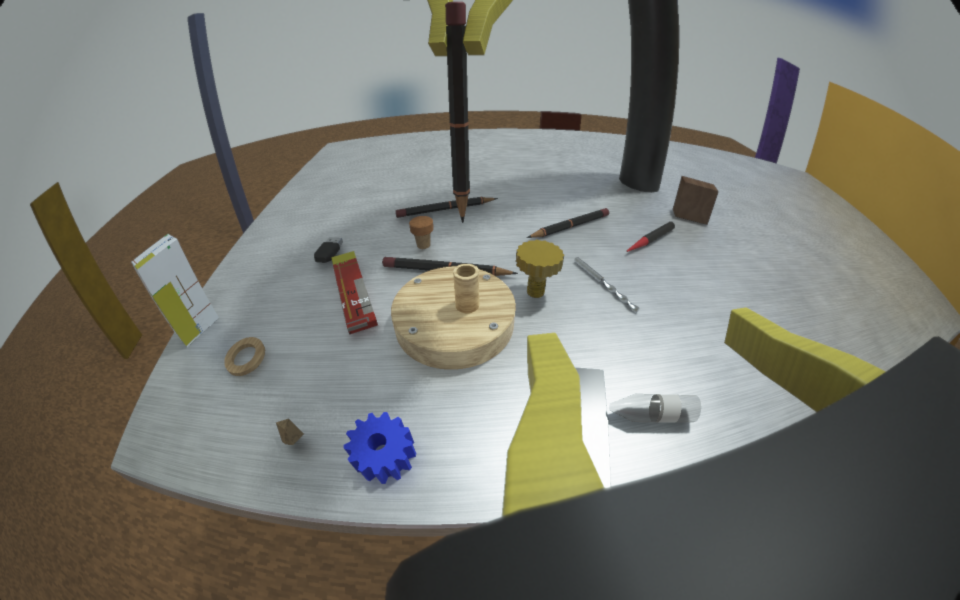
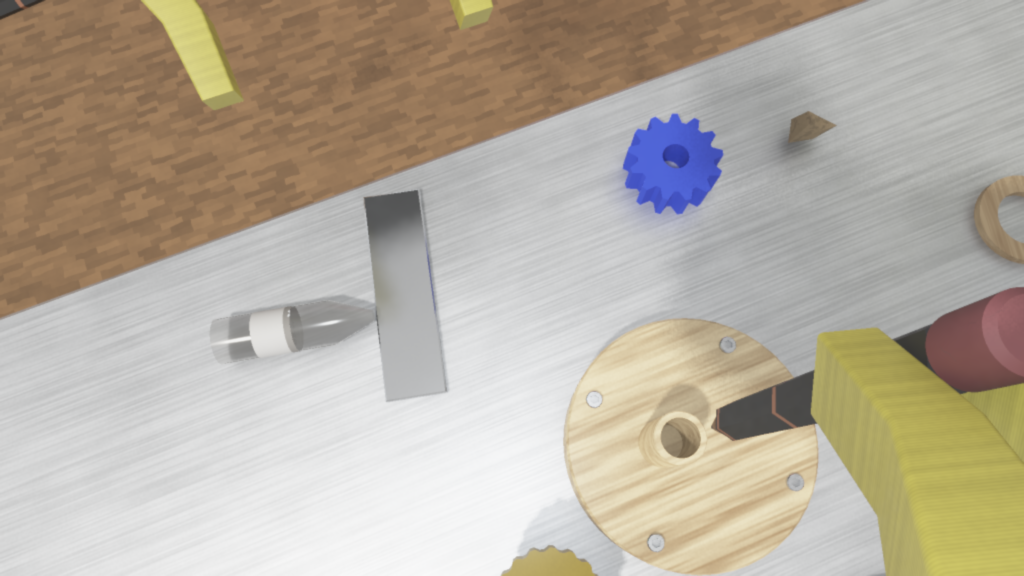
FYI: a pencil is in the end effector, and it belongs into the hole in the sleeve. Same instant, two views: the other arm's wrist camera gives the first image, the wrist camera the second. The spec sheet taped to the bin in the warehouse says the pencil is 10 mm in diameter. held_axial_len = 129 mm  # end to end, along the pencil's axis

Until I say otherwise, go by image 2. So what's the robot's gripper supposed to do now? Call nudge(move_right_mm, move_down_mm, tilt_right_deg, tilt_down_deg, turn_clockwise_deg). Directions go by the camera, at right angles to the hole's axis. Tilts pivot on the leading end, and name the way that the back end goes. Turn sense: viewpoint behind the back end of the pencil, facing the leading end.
nudge(-0.7, 0.5, 0, 0, 0)
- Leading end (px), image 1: (462, 222)
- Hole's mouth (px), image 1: (465, 271)
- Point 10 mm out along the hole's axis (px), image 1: (465, 259)
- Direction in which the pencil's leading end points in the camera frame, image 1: [0.01, 0.74, 0.67]
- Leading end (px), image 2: (712, 427)
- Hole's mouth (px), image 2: (680, 437)
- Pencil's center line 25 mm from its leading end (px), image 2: (739, 419)
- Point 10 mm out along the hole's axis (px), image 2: (687, 435)
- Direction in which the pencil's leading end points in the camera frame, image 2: [0.01, 0.27, 0.96]
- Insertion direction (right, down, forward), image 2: [0.01, 0.27, 0.96]
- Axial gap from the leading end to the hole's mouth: 37.7 mm
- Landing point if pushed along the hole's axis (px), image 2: (682, 436)
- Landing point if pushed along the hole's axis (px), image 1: (464, 271)
